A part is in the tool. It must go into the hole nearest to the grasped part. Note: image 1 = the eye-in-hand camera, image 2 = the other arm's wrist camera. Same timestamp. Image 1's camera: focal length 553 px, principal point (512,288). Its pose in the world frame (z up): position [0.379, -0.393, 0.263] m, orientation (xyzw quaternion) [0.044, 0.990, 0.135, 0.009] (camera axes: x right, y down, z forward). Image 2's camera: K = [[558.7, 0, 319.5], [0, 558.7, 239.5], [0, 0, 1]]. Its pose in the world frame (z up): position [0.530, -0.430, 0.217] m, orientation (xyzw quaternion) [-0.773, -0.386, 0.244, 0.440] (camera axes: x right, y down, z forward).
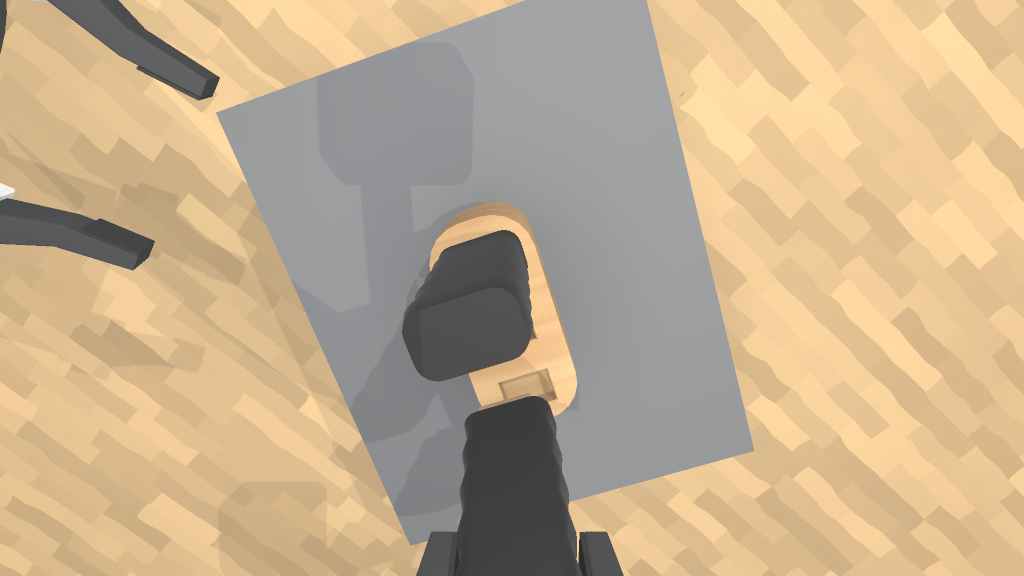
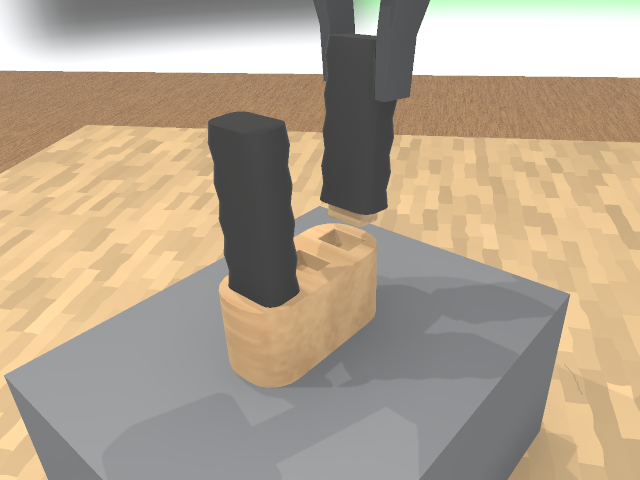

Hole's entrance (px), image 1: (527,391)
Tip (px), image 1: (509,413)
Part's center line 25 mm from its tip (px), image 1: (513,474)
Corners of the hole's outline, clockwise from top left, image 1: (498,383), (546,369), (557,399), (509,413)
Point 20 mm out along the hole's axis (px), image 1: (529,425)
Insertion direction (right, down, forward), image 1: [0.01, -0.27, 0.96]
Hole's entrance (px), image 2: (341,238)
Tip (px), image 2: (352,218)
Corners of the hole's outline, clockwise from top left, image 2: (317,238), (334,228), (365,239), (348,250)
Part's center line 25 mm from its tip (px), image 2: (356,152)
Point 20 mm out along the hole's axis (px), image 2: (340,191)
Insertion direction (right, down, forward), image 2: [0.04, 0.87, 0.49]
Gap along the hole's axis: 10.4 mm
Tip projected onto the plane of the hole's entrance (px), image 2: (352,243)
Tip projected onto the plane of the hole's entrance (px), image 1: (510,396)
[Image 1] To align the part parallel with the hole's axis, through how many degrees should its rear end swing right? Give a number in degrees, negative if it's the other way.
-2
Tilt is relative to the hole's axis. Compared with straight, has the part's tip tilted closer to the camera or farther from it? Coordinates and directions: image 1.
Closer to the camera.
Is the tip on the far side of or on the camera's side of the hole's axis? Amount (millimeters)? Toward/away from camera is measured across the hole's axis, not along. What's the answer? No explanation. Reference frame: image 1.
1.5 mm to the far side
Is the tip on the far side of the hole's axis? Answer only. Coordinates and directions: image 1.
Yes
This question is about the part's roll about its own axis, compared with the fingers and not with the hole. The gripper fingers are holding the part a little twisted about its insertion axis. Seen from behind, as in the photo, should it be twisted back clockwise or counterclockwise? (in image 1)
Clockwise
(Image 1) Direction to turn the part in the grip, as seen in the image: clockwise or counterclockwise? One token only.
clockwise
